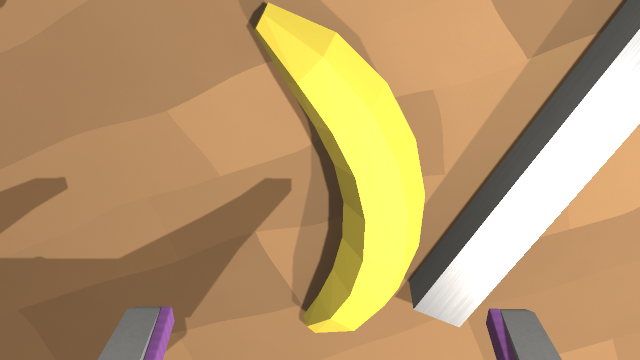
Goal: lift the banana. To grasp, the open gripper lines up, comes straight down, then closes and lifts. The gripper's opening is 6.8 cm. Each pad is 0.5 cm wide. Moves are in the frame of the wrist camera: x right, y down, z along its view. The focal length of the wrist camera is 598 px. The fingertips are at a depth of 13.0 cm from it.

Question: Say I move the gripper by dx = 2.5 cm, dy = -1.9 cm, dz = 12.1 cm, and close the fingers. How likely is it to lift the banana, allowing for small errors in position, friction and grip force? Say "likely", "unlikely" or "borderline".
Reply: borderline

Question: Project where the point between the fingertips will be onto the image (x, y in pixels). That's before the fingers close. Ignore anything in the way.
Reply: (384, 205)

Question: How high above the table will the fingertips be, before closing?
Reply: 1.9 cm

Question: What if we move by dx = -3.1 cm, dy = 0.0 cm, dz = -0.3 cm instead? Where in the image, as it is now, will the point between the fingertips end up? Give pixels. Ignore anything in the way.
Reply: (183, 316)

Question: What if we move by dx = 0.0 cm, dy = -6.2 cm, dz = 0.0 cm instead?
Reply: (329, 30)

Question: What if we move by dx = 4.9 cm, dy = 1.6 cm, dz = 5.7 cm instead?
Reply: (482, 325)

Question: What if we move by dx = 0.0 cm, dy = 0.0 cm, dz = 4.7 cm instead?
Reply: (325, 278)

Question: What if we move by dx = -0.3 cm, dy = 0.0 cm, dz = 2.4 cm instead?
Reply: (317, 293)
